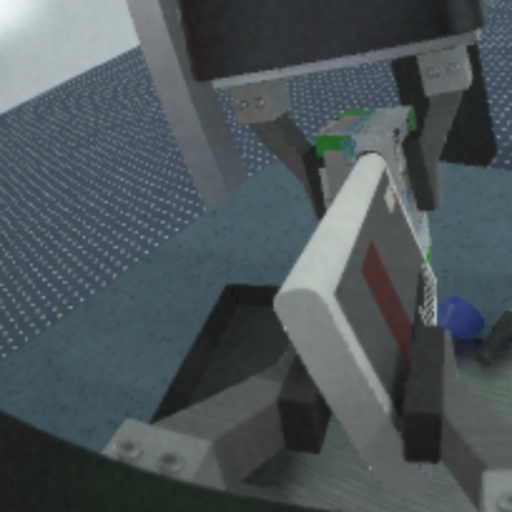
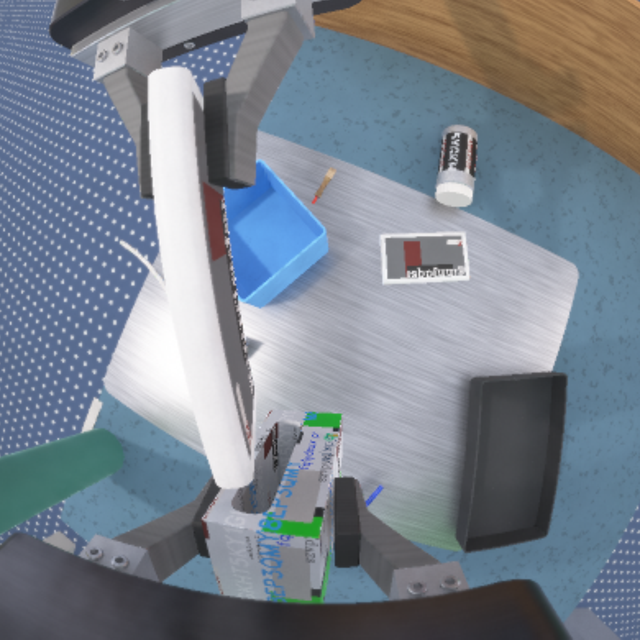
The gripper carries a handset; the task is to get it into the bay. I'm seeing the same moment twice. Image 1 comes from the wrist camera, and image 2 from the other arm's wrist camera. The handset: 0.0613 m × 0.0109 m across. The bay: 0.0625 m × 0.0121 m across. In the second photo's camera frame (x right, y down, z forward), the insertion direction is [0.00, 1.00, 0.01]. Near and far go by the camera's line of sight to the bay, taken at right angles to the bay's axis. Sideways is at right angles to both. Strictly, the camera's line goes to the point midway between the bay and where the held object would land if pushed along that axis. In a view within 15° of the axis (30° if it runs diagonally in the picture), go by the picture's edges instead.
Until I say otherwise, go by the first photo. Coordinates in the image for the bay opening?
(379, 223)
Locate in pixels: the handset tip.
(397, 227)
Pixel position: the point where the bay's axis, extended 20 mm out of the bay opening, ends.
(367, 245)
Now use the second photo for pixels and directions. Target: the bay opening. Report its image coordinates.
(272, 458)
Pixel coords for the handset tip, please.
(239, 433)
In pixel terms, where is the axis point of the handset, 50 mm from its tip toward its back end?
(209, 290)
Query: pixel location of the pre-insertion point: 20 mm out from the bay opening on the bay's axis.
(269, 409)
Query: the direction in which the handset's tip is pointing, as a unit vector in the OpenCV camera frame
[0.12, 0.99, 0.06]
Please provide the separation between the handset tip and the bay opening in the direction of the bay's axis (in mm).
11.4 mm
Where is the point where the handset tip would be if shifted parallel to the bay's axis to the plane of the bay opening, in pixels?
(242, 460)
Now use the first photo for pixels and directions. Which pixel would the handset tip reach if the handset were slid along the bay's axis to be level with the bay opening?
(402, 215)
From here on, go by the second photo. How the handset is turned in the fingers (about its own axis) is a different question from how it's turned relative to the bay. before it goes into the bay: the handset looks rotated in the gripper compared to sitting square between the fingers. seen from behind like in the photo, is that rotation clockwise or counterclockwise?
counterclockwise
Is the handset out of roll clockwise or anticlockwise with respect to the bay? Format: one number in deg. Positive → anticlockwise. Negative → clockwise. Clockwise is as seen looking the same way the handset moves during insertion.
15
